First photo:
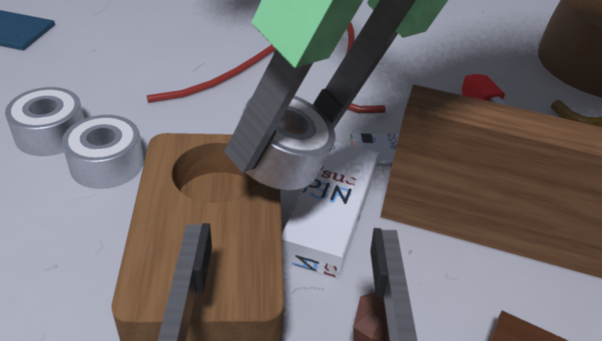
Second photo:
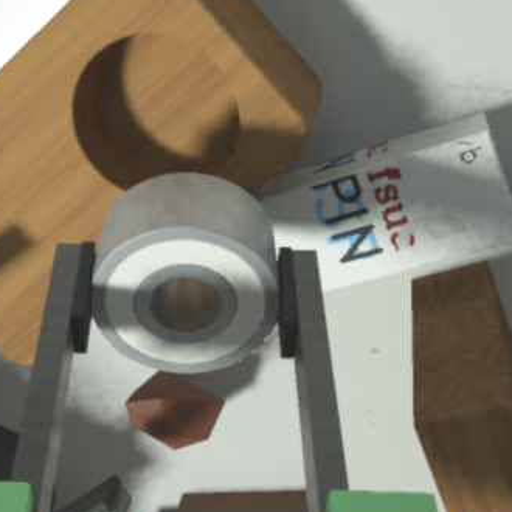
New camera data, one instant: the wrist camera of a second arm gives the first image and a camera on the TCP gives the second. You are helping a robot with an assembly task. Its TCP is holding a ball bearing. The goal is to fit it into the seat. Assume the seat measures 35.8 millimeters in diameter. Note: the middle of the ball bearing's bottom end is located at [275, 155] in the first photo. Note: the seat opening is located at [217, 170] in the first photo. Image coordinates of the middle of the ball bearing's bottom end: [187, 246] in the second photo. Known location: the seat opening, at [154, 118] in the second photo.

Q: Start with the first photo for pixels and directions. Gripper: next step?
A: Swing the ball bearing's rear end 17 deg to the left, pivoting on its leading end. Shift the ball bearing 22.5 mm to the left and 7.7 mm further from the camera. Then guide it straight in.
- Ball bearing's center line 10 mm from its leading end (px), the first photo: [284, 136]
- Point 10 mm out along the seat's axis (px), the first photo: [216, 151]
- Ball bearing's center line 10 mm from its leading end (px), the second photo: [186, 278]
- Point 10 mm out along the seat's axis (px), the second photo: [141, 132]
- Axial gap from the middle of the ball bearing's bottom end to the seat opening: 14.6 mm
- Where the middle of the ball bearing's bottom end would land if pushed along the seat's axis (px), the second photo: [202, 218]
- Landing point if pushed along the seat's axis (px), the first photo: [274, 183]
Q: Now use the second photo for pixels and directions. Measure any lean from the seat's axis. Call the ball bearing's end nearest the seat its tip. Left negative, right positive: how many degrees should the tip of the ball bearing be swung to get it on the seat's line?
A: 11°
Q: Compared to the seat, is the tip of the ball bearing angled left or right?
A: Left.
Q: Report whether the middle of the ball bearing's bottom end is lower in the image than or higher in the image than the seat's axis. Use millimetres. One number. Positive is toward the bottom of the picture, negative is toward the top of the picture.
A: 21.5
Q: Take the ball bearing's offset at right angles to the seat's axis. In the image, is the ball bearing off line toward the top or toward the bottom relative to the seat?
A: Toward the bottom
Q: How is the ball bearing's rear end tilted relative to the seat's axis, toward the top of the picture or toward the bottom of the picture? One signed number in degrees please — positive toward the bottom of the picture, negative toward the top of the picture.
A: 13
